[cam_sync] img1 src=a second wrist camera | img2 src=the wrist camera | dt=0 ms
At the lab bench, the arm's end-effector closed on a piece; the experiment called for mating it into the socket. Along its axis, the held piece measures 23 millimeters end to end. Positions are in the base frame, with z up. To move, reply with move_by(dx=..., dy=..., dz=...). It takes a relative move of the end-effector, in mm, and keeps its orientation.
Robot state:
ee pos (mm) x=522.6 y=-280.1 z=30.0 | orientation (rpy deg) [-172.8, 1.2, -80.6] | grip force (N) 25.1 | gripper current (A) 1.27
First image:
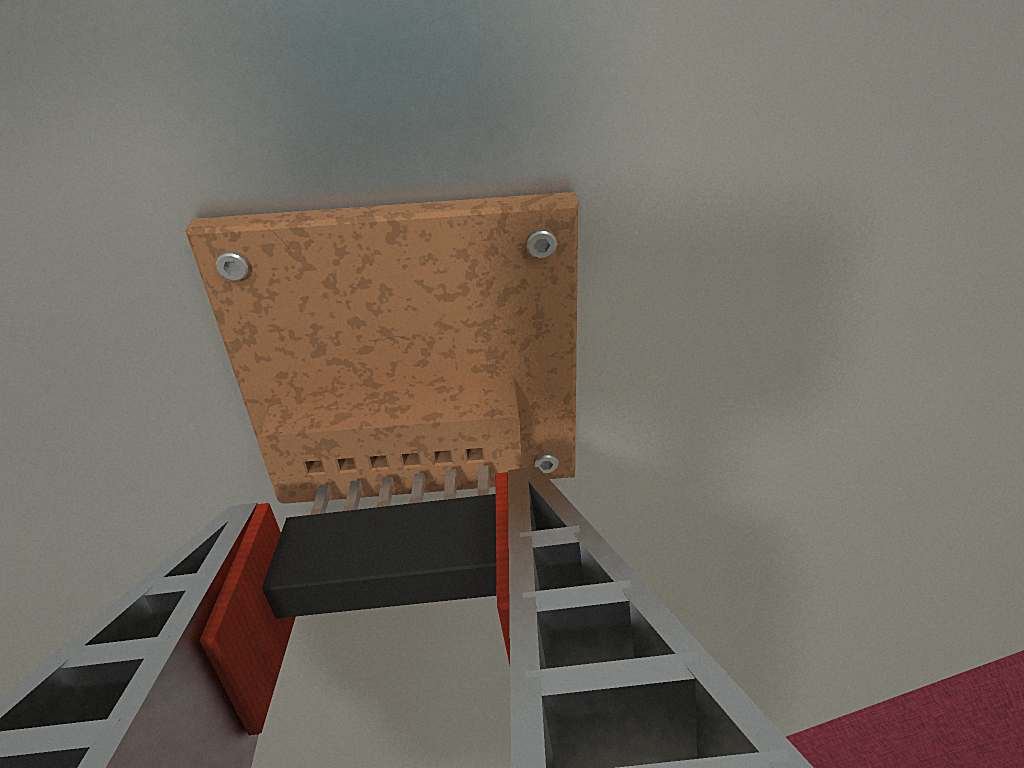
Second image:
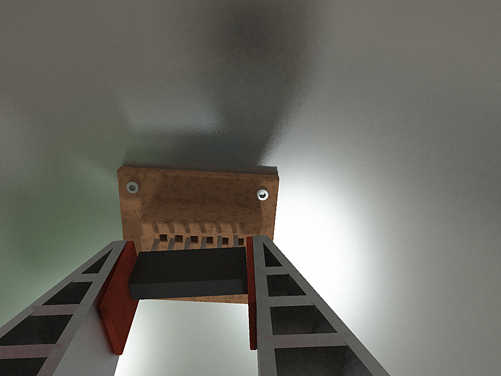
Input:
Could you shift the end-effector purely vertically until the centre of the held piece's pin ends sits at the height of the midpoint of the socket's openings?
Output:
move_by(dx=0.0, dy=0.0, dz=-2.2)
